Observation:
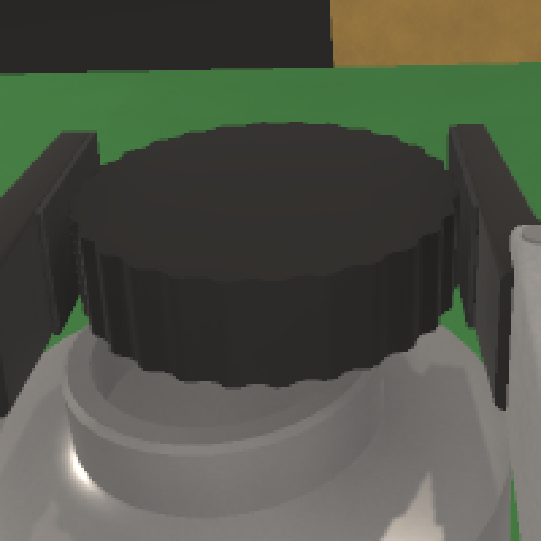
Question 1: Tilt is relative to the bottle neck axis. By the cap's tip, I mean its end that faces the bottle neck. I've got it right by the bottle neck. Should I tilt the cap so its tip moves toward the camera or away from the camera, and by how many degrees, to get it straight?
Tip away from the camera, 2°
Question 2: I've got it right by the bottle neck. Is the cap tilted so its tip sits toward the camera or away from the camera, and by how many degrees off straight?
Tip toward the camera, 2°
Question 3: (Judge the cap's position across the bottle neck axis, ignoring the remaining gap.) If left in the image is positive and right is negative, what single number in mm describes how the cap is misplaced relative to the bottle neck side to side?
-8.8 mm
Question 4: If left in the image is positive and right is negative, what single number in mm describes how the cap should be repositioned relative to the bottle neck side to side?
+8.8 mm
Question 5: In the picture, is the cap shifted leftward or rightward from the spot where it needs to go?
It's shifted rightward.
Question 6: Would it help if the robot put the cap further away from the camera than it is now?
No
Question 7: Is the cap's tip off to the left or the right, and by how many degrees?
The left, 3°
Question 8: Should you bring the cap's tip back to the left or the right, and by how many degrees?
The right, 3°
